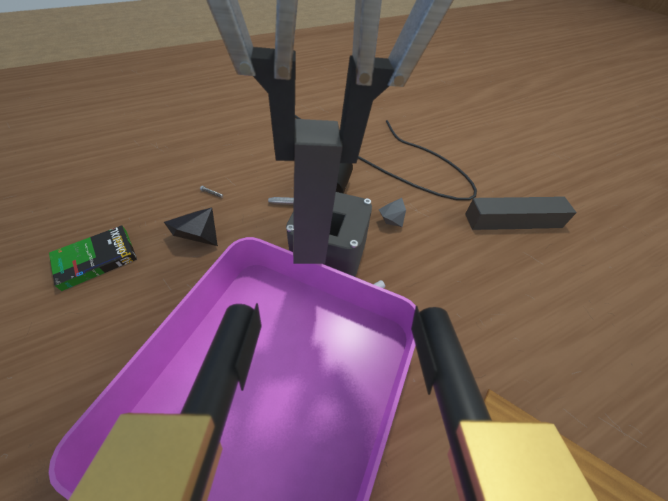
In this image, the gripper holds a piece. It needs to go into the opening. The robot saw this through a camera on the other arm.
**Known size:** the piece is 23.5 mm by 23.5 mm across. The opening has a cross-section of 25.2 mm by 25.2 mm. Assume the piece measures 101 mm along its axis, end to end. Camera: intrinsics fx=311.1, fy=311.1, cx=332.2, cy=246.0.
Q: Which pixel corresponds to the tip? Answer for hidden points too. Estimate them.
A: (308, 251)
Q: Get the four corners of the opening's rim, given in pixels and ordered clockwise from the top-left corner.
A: (317, 207), (345, 214), (337, 235), (307, 228)
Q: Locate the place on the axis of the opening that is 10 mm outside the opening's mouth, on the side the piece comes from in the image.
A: (327, 212)
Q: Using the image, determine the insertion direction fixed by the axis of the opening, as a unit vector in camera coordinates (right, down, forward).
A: [-0.03, 0.62, 0.78]
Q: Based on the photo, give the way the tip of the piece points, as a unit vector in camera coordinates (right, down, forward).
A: [-0.11, 0.63, 0.77]
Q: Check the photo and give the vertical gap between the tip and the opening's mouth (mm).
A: 2.4
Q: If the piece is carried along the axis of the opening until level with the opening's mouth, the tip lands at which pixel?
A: (308, 253)
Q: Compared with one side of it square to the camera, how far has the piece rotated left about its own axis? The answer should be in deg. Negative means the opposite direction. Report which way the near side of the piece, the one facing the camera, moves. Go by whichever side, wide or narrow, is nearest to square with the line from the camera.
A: -5
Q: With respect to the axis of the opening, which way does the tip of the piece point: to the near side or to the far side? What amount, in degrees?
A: 1 degree to the near side
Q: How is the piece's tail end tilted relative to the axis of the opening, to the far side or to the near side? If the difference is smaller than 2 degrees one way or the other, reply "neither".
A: neither
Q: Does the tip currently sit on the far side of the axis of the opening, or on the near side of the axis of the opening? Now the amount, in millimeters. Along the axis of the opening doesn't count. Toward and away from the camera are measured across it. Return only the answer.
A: 33.7 mm to the near side
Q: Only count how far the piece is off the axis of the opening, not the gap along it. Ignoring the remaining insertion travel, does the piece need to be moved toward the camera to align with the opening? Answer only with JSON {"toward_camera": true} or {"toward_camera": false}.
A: {"toward_camera": false}
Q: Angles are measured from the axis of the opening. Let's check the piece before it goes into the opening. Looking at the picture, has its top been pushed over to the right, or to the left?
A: Right
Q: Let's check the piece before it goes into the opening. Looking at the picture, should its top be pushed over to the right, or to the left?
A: Left
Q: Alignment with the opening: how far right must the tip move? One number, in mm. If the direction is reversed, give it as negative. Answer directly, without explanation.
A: 14.8
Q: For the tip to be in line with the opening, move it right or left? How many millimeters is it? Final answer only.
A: 14.8 mm right
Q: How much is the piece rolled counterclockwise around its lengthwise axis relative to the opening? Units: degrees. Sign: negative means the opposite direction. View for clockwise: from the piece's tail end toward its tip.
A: 21
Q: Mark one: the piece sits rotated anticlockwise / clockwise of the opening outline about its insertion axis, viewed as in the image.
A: anticlockwise
